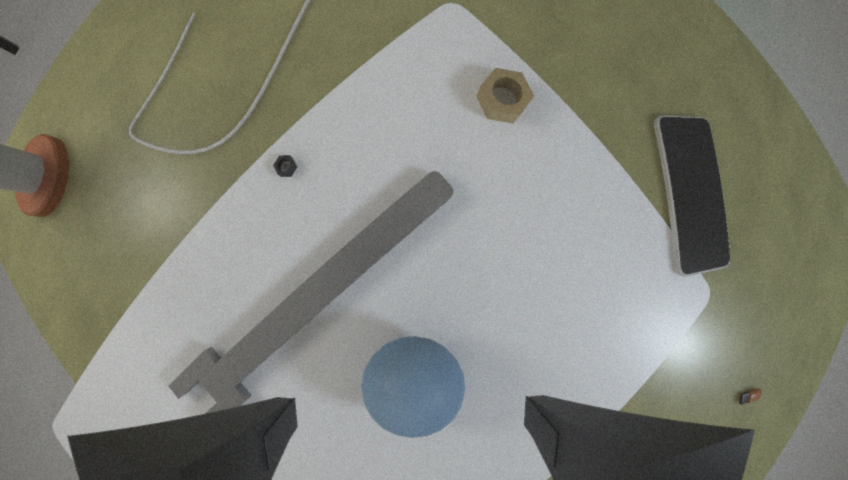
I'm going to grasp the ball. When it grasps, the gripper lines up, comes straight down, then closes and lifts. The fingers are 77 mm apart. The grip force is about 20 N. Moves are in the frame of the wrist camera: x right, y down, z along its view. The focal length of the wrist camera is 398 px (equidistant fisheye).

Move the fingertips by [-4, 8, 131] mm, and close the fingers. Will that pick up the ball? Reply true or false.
false

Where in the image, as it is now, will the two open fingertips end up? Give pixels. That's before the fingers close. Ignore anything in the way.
[352, 341] and [470, 340]

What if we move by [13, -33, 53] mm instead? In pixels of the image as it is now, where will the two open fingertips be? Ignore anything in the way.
[356, 295] and [526, 293]

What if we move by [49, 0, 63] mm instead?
[436, 361] and [586, 352]

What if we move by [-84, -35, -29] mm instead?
[50, 307] and [232, 327]

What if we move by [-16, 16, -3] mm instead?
[256, 451] and [478, 457]
